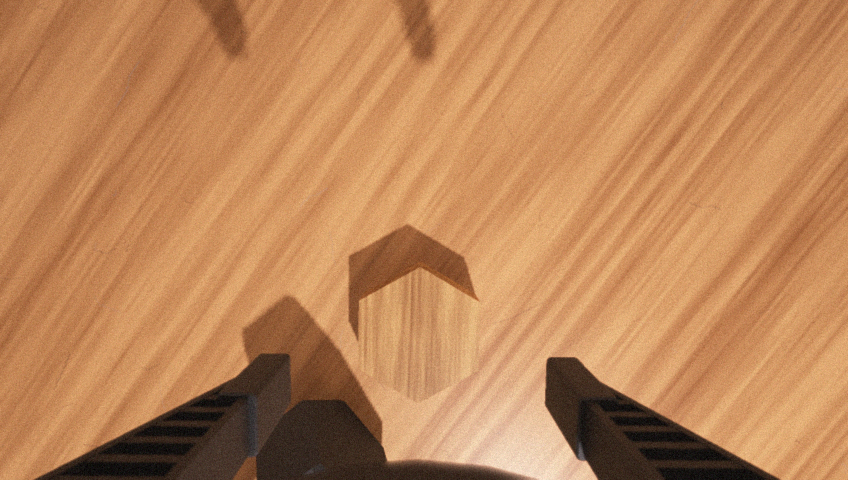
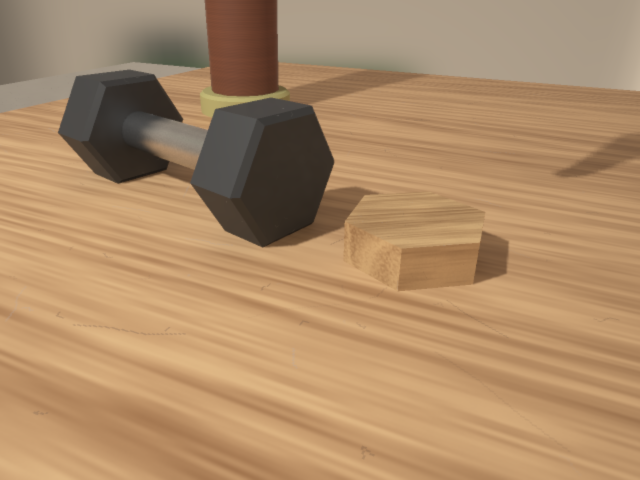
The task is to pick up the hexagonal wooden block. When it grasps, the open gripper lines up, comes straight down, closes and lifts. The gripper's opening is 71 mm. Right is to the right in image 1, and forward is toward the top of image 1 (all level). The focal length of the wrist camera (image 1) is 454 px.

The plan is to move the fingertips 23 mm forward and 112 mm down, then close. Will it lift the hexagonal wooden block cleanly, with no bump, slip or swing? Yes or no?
No

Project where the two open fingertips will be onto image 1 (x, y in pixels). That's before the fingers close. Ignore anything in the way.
(351, 251) and (487, 253)

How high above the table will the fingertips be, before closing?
6 mm
